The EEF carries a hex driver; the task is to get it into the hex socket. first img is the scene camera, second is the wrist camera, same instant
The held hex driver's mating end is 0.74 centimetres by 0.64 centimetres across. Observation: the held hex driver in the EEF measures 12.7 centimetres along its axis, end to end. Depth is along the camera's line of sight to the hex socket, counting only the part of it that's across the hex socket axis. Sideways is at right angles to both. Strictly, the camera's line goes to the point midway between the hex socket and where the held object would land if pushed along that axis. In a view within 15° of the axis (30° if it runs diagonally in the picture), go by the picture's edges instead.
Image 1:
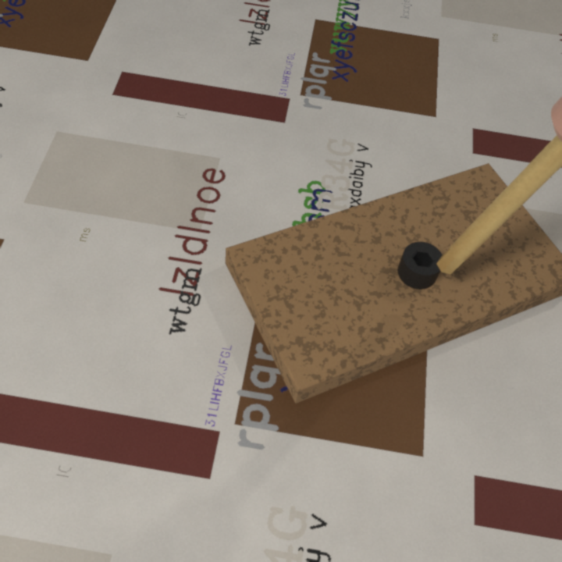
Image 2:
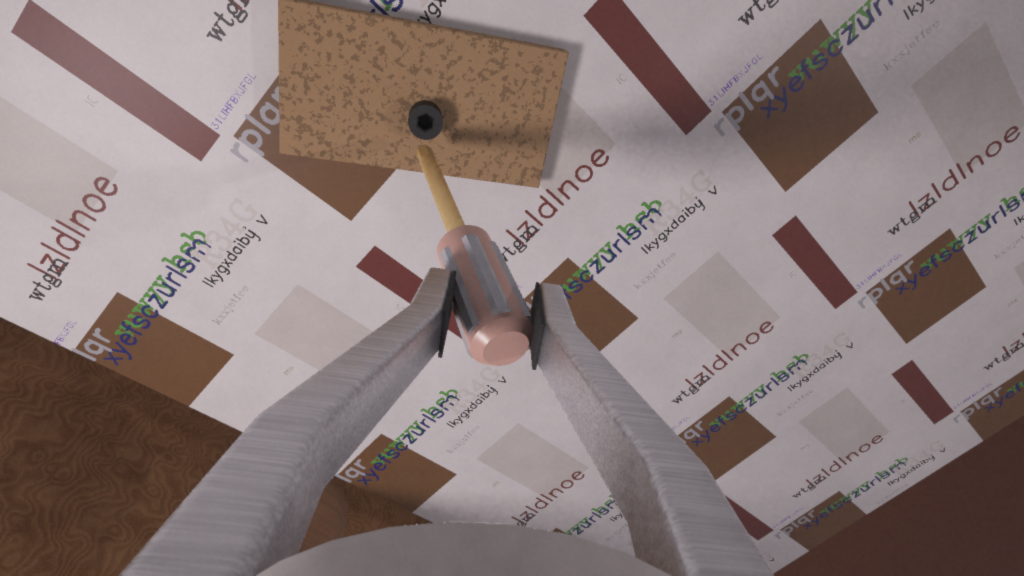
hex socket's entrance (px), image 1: (423, 258)
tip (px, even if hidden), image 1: (445, 266)
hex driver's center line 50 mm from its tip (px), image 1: (526, 184)
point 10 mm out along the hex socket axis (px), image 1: (429, 242)
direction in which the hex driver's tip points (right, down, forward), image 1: [-0.31, 0.49, 0.81]
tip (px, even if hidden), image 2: (423, 151)
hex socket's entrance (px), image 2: (425, 122)
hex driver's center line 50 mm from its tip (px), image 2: (448, 210)
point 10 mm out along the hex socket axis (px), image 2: (425, 128)
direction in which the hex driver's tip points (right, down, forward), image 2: [-0.30, -0.63, 0.72]
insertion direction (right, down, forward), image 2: [-0.14, -0.51, 0.85]
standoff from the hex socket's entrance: 9 mm
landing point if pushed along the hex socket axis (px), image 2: (423, 145)
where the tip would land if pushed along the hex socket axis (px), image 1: (438, 279)
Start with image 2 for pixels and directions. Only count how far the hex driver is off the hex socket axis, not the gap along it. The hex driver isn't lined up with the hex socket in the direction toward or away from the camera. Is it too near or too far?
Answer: Too far
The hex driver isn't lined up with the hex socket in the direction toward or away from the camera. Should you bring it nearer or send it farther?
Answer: Nearer
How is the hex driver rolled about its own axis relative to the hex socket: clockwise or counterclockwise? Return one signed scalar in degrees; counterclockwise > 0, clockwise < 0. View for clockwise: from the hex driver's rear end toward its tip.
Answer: +1
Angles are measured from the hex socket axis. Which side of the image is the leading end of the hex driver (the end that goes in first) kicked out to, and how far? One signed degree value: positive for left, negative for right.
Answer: 10°
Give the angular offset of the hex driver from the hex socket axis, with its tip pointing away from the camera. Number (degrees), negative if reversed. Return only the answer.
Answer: -10
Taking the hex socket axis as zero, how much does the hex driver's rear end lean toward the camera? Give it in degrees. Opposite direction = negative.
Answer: -10
